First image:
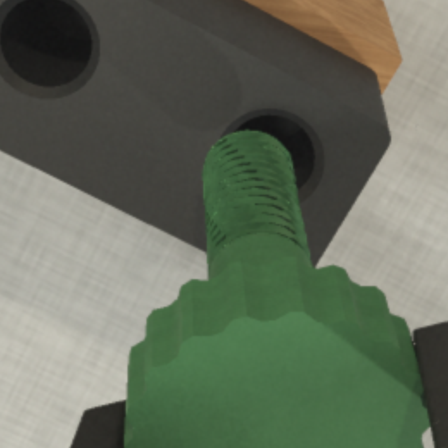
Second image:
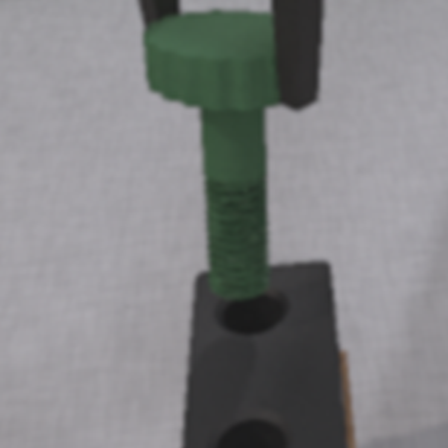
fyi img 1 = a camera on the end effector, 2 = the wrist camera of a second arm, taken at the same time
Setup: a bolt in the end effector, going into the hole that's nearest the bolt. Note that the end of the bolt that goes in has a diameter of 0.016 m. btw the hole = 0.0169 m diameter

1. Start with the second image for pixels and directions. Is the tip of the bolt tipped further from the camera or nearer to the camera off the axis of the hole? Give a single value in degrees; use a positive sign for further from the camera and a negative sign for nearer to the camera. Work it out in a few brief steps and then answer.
If it were straight, the bolt would be seen about 49° from end-on
It's seen about 59° from end-on
Its rear end leans 59 - 49 = 10° further from the camera, so its tip points nearer to the camera
Answer: -10
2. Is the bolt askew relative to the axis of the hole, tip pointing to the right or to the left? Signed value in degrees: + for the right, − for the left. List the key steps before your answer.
Tip at [239, 284]
50 mm back along its center line: [232, 101]
If it were straight, that would be at [208, 119]
The difference has a component of 27.5 px to the right
At about 4.39 px/mm, that's 27.5 / 4.39 = 6.3 mm
Its rear end leans asin(6.3 / 50) = 7° that way, so its tip points to the left
Answer: -7
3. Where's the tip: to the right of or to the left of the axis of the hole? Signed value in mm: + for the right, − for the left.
-2.0
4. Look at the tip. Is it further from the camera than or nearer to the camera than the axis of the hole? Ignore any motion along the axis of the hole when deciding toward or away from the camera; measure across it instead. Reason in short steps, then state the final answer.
The second image: tip at [239, 284], hole at [251, 308]
The first image: tip at [247, 168], hole at [269, 161]
Let g be the gap along the axis, d the offset away from the second image's camera, and s the offset to the right in the second image
s ≈ -2.0 mm
In the second image it looks 6.9 mm out along the axis: 0.74 g + 0.67 d = 6.9
In the first image it looks -3.8 mm across the axis (right is positive): 0.96 d - 0.27 s = -3.8
Solving: g = 13.4 mm, d = -4.5 mm
Answer: nearer
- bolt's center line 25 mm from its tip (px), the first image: [256, 248]
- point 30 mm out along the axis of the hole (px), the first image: [264, 223]
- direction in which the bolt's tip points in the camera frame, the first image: [-0.08, -0.51, 0.86]
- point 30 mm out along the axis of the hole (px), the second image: [236, 222]
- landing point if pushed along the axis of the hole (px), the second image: [246, 321]
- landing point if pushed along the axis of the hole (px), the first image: [250, 143]
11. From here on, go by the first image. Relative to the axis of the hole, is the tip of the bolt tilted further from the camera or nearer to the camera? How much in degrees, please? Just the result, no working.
9° nearer
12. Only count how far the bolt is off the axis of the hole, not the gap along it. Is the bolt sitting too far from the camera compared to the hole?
No
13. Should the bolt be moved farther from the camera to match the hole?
Yes
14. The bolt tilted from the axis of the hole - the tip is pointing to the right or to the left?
left
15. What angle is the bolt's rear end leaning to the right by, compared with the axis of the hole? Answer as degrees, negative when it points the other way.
7
